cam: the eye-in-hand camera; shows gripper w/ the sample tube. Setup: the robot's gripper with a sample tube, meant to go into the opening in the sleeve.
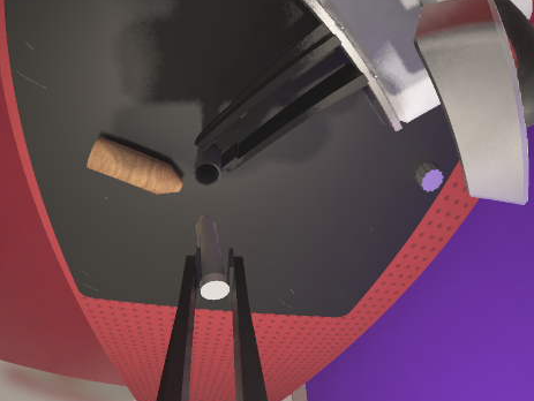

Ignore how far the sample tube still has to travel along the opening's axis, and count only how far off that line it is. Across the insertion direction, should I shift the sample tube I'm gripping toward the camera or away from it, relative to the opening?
I should shift it toward the camera.

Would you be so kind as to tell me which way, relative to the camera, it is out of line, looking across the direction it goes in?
Away from the camera

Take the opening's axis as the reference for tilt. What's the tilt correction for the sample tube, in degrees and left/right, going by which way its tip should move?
7.2° right

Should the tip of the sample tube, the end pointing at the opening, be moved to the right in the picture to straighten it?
Yes

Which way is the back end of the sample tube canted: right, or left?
It's canted right.

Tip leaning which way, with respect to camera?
Away from the camera.

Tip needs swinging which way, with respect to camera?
Toward the camera.
